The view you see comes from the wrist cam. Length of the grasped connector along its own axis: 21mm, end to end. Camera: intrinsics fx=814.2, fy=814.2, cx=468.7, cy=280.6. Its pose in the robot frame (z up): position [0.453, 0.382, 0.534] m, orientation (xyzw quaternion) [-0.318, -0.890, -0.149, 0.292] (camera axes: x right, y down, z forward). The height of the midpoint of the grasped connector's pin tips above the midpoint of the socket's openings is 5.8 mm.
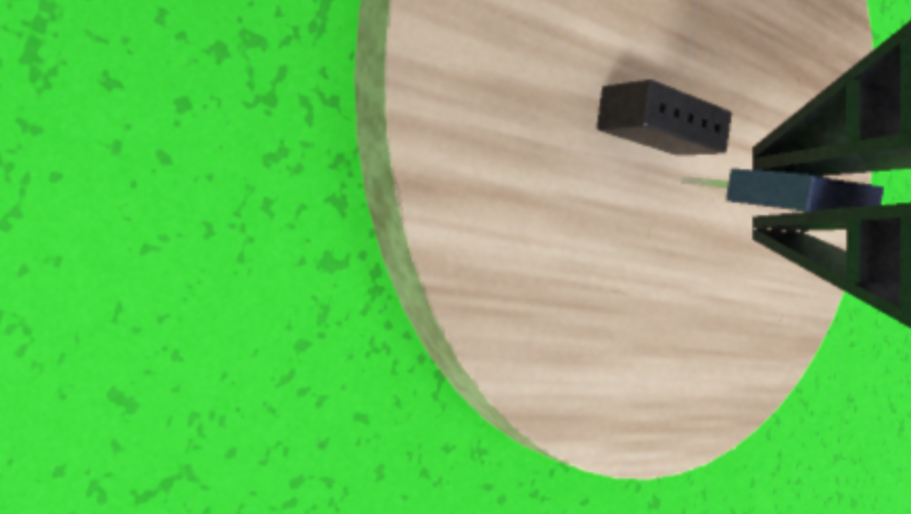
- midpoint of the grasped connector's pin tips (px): (713, 183)
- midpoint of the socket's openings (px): (691, 117)
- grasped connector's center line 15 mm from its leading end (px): (805, 193)
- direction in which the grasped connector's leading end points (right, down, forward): [-0.60, -0.19, 0.78]
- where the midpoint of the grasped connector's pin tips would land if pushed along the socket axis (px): (681, 184)
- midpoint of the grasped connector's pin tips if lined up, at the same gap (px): (723, 115)
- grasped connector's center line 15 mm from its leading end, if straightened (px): (807, 182)

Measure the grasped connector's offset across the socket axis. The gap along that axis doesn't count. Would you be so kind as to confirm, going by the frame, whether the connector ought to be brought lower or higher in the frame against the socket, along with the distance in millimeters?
Higher, 10.1 mm

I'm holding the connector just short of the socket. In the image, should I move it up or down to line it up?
up

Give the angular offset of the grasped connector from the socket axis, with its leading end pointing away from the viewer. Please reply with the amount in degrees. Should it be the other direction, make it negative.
1

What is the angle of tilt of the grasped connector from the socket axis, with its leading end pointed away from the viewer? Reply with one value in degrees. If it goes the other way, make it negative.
1

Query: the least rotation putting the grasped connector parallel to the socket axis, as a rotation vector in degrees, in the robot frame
[4, -4, 0]

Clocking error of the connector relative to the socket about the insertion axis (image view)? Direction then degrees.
CCW 6 deg

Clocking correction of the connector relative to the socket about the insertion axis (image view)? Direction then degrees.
CW 6 deg

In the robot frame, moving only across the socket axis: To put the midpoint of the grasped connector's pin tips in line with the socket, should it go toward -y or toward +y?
-y

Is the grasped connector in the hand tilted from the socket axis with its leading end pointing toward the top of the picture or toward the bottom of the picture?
up

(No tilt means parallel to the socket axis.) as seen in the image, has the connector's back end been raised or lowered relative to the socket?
it's been lowered.

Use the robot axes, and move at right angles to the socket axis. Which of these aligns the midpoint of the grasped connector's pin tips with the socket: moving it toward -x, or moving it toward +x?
-x

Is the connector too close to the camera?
Yes.

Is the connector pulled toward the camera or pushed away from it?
pulled

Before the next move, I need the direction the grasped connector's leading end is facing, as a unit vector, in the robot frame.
[-0.07, -0.08, -0.99]

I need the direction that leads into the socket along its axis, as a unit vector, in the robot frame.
[0.00, 0.00, -1.00]
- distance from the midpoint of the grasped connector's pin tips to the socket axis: 0.0105 m
